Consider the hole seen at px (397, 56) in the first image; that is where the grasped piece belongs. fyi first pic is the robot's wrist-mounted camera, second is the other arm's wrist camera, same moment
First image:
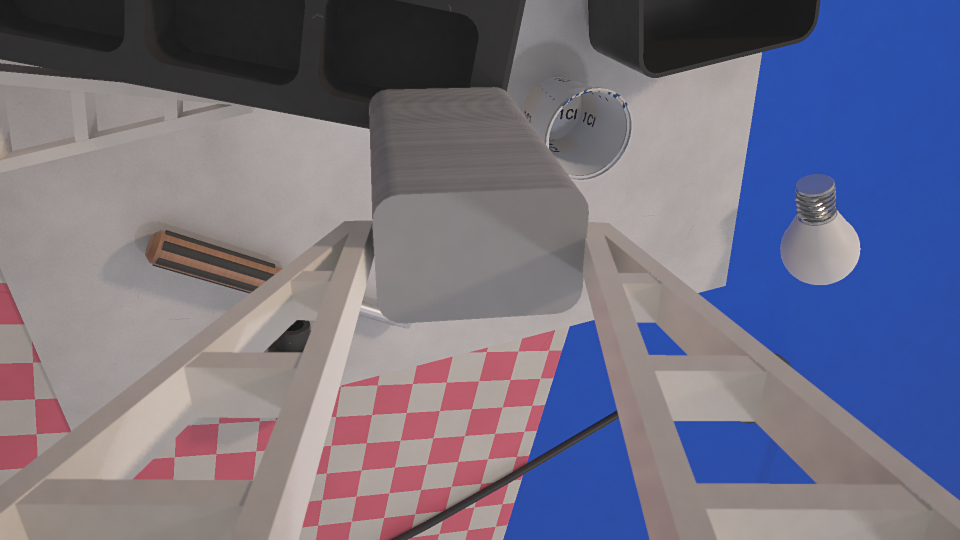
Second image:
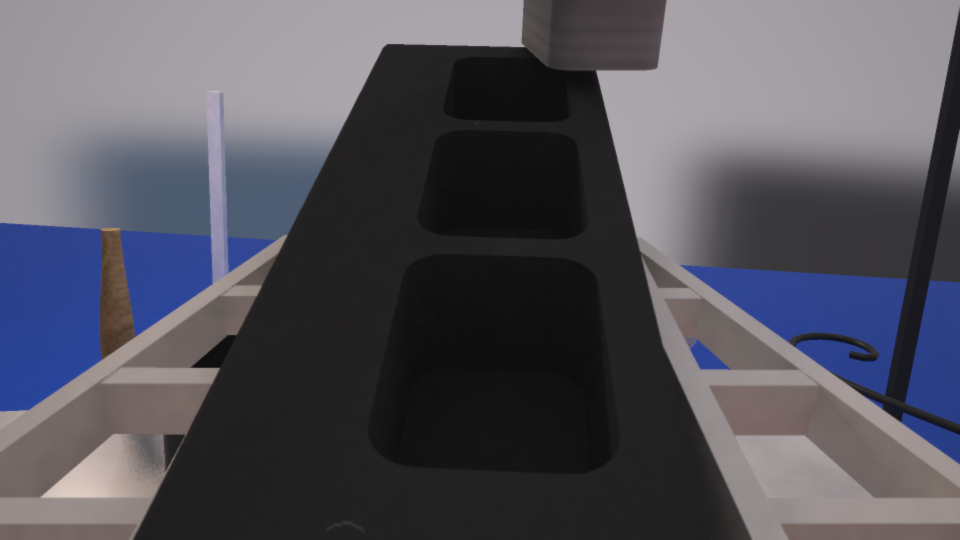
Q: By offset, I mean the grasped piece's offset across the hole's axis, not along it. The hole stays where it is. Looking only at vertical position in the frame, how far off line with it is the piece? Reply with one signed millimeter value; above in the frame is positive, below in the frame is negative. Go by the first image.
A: -19.6 mm
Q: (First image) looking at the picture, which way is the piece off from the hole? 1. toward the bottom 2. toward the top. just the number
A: 1
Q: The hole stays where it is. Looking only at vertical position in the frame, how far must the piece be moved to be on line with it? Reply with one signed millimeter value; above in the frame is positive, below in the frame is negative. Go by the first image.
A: +19.6 mm
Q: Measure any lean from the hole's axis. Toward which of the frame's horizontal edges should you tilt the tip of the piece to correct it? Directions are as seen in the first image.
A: Toward the bottom edge
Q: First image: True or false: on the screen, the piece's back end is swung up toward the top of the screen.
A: False
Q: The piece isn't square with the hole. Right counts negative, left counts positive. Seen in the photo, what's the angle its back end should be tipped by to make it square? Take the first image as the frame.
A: 7°
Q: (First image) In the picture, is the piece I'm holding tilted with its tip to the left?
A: Yes
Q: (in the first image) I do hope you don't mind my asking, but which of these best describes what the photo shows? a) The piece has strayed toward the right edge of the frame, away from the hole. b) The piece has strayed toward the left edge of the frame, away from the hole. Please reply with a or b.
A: a
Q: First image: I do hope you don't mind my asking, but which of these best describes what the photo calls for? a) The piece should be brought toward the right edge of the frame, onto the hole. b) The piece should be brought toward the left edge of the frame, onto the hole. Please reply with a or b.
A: b
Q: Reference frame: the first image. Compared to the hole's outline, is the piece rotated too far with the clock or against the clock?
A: against
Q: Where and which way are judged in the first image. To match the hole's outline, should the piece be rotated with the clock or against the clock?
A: with
